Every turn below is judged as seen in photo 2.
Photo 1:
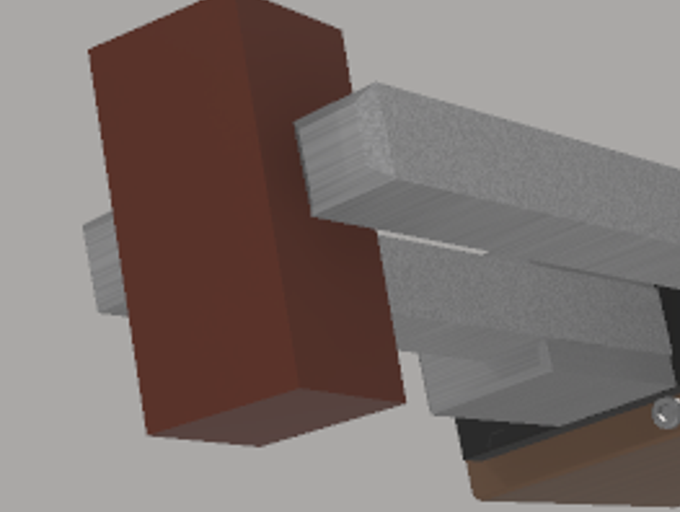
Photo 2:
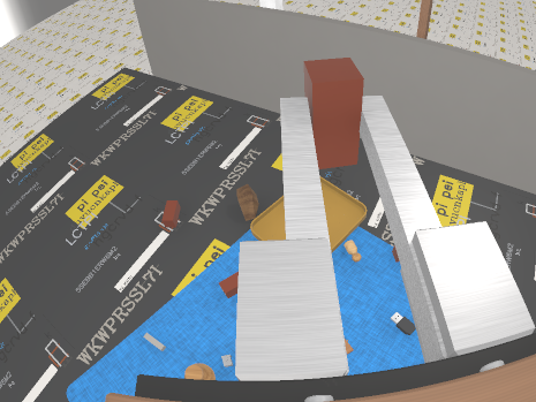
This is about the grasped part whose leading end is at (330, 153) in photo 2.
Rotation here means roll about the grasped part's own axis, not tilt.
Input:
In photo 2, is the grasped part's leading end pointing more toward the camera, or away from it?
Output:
Away
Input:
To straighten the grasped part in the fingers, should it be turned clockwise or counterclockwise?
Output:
Clockwise
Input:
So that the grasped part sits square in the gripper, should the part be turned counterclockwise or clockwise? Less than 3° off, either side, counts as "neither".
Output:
Clockwise
